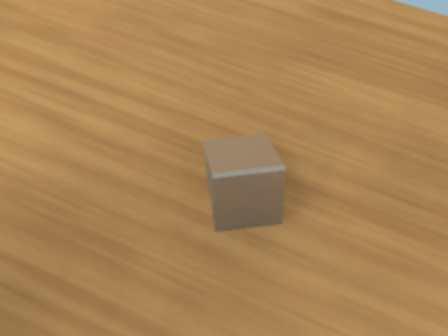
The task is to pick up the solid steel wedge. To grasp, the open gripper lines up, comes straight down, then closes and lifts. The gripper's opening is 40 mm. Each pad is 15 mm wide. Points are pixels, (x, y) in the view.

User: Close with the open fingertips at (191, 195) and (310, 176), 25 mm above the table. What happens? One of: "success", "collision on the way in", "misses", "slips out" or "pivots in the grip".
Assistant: success
